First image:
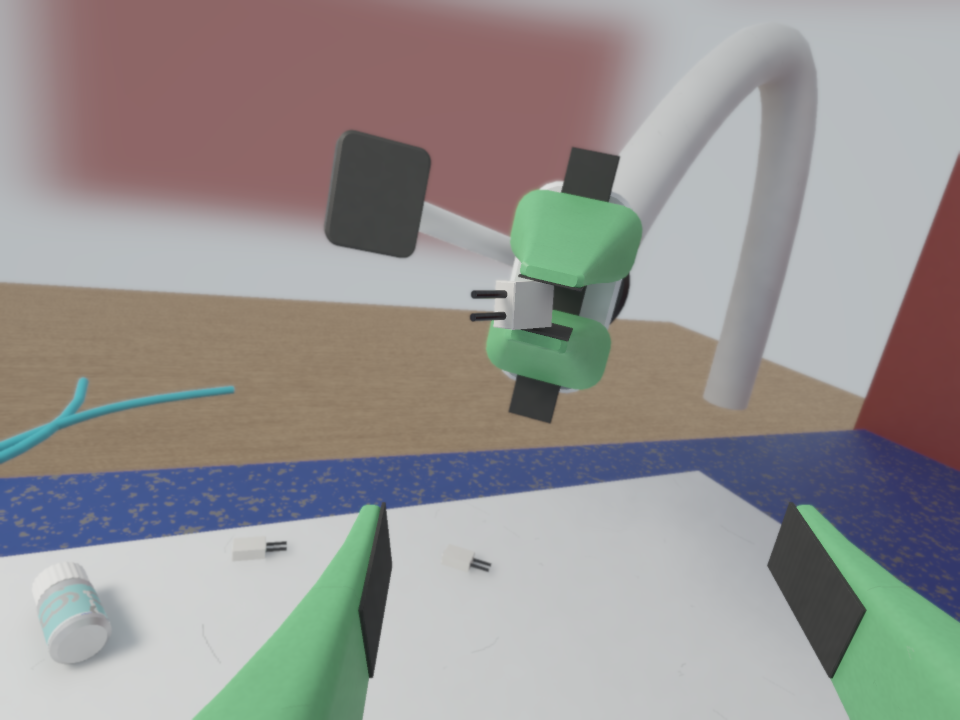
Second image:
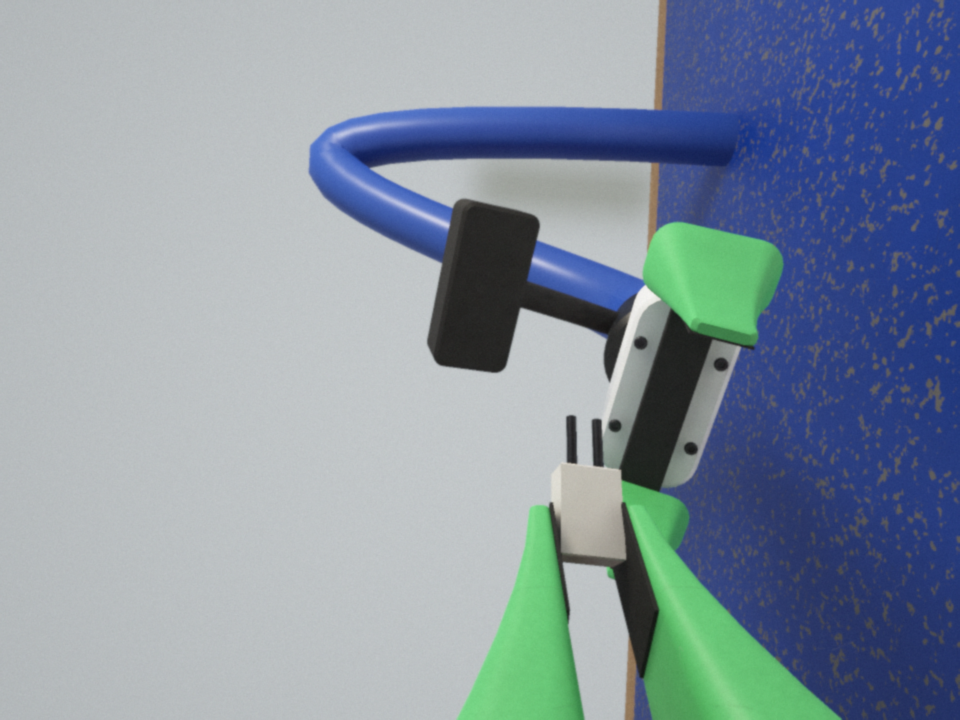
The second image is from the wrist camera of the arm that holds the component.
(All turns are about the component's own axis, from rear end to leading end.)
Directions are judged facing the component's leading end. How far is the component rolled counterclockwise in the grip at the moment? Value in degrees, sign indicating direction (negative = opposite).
9

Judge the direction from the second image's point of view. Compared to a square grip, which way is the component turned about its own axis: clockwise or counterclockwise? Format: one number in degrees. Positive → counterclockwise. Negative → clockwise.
-9

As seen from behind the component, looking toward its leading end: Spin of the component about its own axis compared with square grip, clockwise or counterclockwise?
clockwise

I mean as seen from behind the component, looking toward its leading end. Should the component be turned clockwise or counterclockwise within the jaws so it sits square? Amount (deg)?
counterclockwise, 9°
